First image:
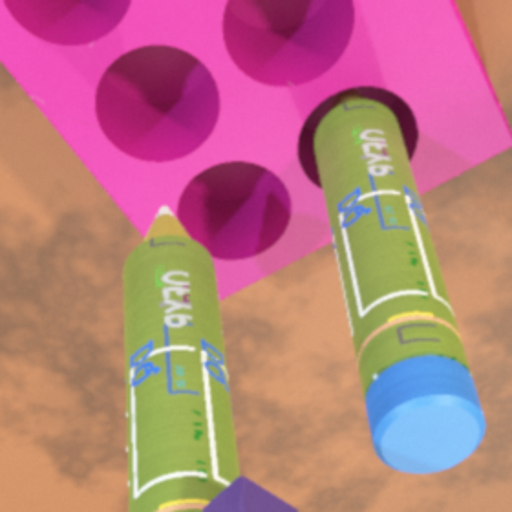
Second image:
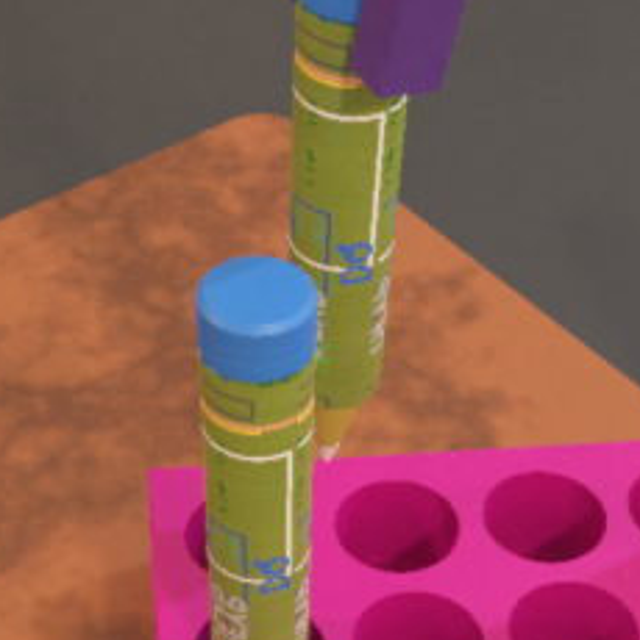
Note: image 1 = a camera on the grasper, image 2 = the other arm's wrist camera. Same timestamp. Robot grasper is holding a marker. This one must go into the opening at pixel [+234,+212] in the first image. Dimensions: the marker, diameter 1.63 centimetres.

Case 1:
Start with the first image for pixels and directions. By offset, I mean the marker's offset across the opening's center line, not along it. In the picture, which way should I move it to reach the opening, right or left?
right

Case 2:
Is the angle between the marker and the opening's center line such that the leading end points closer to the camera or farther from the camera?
farther

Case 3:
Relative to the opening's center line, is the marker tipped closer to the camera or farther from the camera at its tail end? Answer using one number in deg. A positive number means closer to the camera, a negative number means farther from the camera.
+1.6

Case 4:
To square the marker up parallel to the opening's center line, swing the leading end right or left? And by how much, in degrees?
1.3 degrees right

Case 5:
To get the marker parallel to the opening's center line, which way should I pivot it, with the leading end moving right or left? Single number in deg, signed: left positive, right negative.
-1.3

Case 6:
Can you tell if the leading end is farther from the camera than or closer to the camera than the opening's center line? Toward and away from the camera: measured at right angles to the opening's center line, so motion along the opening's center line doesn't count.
closer

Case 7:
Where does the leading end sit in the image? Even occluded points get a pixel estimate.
x=164, y=209

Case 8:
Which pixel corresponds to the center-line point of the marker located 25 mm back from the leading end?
x=170, y=290

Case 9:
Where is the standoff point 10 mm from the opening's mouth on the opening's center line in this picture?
x=237, y=242

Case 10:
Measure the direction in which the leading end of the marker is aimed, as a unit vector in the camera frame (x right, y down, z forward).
[-0.06, -0.75, 0.66]

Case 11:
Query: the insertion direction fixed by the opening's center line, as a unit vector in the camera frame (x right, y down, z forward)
[-0.04, -0.77, 0.64]

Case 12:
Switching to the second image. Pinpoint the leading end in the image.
x=326, y=457

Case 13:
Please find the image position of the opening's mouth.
x=247, y=534

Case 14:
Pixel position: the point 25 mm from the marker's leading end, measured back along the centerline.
x=333, y=356

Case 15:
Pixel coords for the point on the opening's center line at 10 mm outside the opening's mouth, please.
x=247, y=497

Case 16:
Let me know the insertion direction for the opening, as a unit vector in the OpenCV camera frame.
[-0.02, 0.61, 0.79]

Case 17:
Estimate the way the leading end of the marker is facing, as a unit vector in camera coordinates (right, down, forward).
[-0.04, 0.59, 0.81]

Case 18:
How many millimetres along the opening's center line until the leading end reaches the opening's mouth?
12 mm

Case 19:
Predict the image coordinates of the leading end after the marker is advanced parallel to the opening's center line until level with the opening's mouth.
x=325, y=501

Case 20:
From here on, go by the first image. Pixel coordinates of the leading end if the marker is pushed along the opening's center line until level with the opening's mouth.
x=163, y=175

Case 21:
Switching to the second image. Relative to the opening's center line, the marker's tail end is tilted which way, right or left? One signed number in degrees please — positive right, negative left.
+1.0

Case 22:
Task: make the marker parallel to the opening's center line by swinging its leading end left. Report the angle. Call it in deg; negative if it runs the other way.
-1.0

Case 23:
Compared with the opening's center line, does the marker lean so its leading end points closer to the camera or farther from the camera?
farther

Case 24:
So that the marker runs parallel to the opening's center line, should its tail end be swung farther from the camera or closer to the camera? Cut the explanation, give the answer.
farther
